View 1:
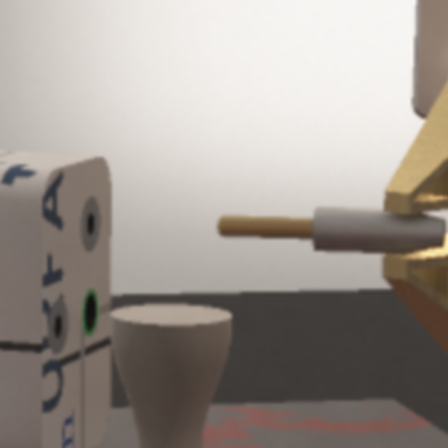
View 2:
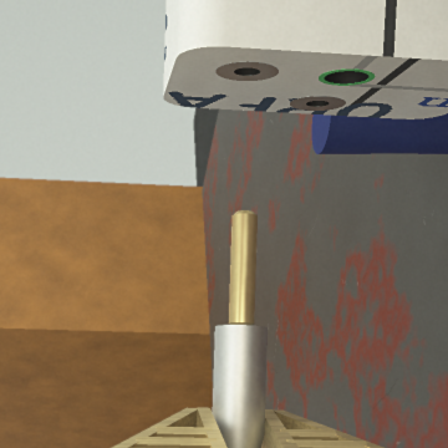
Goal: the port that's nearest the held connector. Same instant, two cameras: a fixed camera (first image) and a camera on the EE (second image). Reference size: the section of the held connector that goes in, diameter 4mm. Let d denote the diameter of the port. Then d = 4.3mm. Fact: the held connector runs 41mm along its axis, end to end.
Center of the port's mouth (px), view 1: [90, 224]
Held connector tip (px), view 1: [218, 225]
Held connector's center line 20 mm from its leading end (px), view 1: [326, 229]
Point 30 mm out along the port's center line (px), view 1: [247, 233]
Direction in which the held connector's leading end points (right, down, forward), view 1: [-0.98, -0.05, 0.18]
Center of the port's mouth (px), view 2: [247, 71]
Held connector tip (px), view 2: [245, 212]
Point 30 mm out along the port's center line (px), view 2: [239, 259]
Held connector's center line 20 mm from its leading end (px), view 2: [240, 340]
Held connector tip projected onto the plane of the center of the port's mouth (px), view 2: [251, 61]
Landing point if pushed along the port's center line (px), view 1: [100, 218]
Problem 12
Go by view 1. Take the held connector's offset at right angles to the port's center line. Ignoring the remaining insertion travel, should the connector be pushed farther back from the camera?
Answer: No.
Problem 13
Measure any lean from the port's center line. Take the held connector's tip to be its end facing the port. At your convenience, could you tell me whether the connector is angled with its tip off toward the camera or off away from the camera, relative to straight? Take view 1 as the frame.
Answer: Toward
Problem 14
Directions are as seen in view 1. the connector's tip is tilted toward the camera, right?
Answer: yes
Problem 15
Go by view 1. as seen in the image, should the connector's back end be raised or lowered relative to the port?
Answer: it should be lowered.
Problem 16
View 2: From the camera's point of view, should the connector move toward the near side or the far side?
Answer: Toward the far side.
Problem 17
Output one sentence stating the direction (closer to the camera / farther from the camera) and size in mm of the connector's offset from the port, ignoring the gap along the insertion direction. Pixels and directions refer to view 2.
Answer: The connector is 5.1 mm closer to the camera.
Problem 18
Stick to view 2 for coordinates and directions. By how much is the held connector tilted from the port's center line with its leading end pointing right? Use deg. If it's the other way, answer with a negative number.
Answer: 0
